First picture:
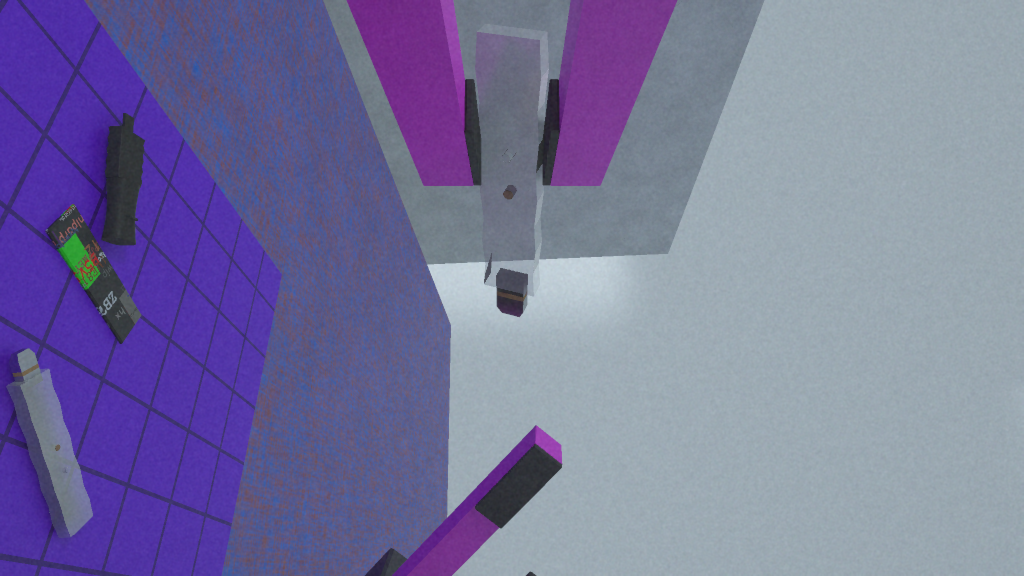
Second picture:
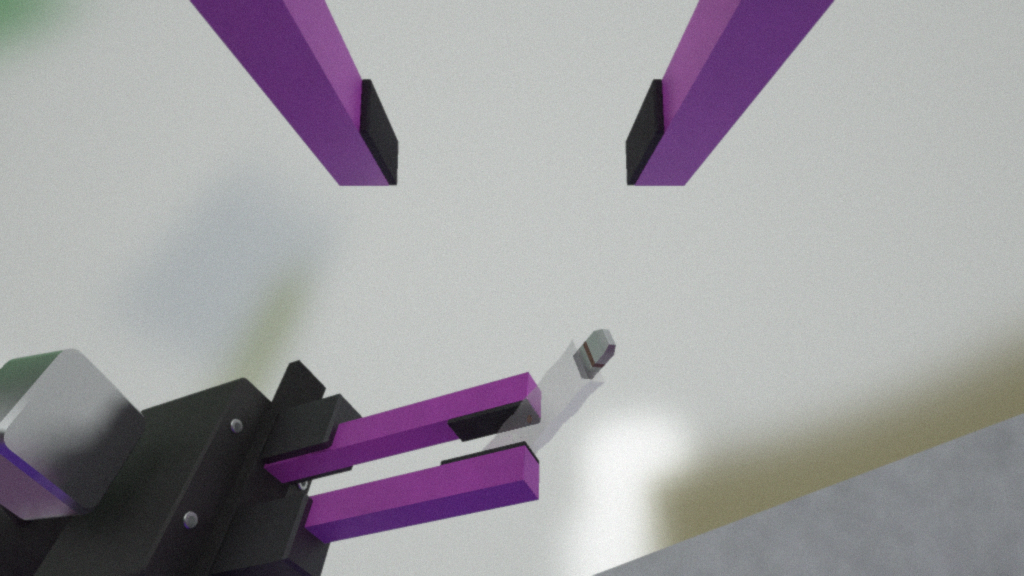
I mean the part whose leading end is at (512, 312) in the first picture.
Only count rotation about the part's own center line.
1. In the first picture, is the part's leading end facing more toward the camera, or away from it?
Away
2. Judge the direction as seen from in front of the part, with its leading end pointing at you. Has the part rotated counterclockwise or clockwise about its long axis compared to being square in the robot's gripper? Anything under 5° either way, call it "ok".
Counterclockwise
